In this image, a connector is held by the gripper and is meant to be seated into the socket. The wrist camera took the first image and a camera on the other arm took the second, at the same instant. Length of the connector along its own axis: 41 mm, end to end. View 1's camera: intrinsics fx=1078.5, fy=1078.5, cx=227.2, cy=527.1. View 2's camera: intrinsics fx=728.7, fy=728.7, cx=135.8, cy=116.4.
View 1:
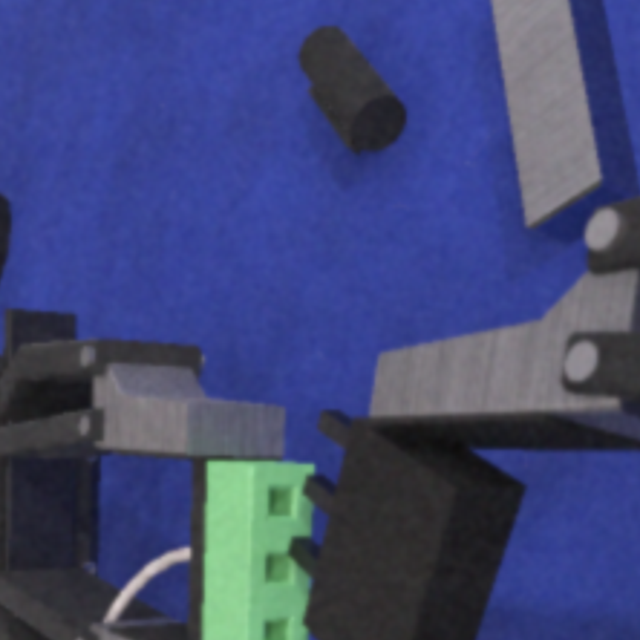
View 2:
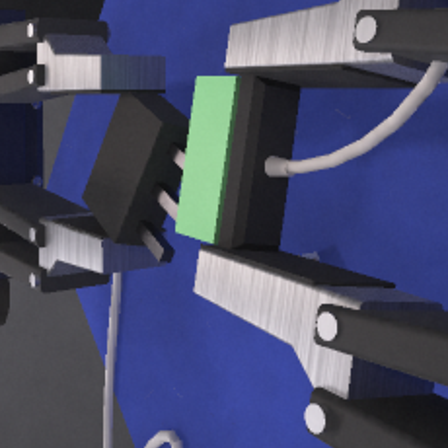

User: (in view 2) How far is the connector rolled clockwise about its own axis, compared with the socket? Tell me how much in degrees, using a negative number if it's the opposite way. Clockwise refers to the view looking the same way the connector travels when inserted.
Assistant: -2
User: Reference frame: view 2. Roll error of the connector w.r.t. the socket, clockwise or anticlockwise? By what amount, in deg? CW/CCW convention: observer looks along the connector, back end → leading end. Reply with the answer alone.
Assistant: 2° anticlockwise
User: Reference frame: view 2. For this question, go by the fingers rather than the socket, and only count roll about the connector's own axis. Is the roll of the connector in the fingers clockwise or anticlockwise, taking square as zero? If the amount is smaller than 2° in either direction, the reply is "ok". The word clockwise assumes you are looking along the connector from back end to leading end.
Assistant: Anticlockwise
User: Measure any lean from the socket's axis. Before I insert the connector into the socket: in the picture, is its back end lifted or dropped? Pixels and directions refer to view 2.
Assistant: Lifted
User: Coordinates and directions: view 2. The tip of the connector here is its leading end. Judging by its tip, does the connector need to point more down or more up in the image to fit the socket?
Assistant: up
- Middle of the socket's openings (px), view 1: [280, 568]
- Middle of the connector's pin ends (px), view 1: [312, 483]
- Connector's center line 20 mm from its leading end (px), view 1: [376, 537]
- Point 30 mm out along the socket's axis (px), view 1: [383, 592]
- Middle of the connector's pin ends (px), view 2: [184, 216]
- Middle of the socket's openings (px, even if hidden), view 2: [207, 156]
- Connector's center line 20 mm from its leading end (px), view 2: [150, 179]
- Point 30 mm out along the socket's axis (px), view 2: [144, 147]
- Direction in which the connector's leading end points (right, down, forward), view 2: [0.42, 0.40, -0.82]
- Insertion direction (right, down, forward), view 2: [0.50, 0.04, -0.86]
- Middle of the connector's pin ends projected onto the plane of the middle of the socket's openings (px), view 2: [201, 221]
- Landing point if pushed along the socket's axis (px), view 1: [288, 481]
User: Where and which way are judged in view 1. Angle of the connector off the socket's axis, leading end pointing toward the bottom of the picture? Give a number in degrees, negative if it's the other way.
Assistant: -22
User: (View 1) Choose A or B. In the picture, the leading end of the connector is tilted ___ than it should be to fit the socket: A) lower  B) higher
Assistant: B
